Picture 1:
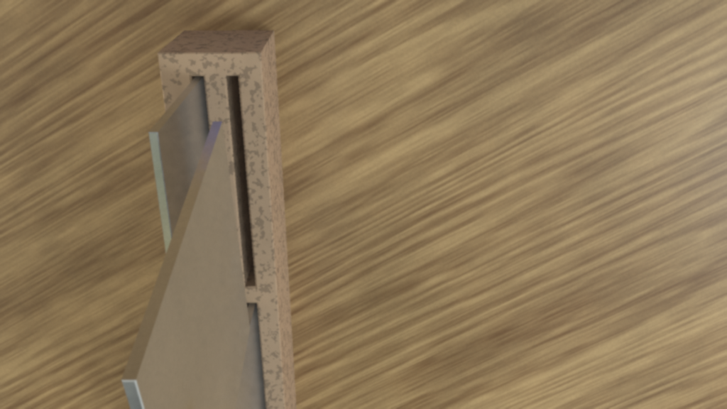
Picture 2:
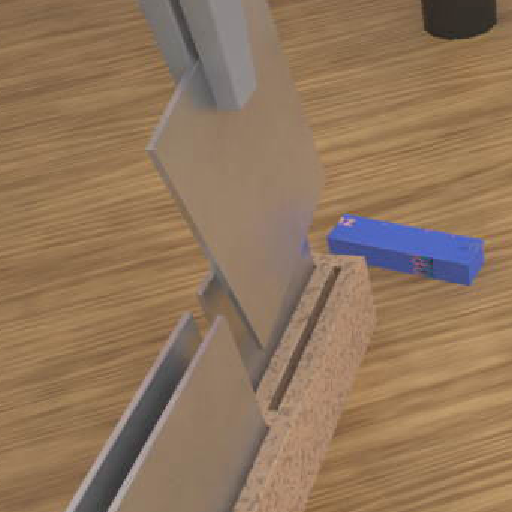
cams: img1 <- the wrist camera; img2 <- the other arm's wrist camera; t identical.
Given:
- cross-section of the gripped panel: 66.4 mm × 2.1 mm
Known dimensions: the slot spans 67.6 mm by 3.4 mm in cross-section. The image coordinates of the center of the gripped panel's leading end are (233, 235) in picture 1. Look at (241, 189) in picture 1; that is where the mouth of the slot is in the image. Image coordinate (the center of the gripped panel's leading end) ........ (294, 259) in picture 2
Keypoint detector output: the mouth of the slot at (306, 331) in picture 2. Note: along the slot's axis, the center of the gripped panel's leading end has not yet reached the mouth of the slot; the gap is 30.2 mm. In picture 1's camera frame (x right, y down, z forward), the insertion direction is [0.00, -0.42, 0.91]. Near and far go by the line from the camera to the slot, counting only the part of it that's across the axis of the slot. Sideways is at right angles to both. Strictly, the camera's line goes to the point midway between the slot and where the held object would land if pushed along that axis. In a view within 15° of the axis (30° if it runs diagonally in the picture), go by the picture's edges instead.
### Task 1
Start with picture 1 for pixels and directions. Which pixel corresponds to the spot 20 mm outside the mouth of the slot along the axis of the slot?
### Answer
(229, 218)

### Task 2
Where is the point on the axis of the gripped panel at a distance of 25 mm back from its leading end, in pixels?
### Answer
(217, 304)

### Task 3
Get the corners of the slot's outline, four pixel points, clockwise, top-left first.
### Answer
(225, 76), (237, 76), (255, 287), (244, 287)

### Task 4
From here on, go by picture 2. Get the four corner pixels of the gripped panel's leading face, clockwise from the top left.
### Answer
(320, 180), (326, 181), (265, 348), (259, 347)

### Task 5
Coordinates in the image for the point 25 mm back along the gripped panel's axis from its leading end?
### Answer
(269, 200)

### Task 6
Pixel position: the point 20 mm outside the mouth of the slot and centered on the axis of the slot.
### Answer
(293, 285)

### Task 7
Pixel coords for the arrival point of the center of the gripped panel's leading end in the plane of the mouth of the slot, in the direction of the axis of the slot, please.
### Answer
(315, 331)

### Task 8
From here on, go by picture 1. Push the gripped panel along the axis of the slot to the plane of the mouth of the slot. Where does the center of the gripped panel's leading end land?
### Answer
(250, 187)

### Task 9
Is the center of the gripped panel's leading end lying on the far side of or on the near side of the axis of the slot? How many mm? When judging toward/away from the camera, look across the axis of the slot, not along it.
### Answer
Near side, 1.4 mm

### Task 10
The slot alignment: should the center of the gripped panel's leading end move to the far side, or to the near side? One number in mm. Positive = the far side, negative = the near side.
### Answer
1.4

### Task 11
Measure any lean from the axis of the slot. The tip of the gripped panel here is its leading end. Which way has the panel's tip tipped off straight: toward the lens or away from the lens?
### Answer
Toward the lens, by 10°.

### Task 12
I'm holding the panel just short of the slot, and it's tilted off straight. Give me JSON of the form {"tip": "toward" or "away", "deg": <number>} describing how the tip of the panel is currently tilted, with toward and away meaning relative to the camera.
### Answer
{"tip": "toward", "deg": 10}

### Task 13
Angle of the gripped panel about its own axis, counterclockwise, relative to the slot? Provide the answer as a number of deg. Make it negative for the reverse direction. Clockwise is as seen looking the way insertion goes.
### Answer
0

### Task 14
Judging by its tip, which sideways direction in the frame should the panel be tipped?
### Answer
Right

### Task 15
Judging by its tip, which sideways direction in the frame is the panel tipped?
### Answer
Left

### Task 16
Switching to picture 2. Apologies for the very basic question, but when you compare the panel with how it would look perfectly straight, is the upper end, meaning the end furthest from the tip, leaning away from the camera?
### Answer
No

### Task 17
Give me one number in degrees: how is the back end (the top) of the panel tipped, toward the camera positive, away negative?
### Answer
+10°

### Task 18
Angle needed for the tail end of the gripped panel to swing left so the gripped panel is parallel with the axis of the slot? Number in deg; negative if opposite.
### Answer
-5
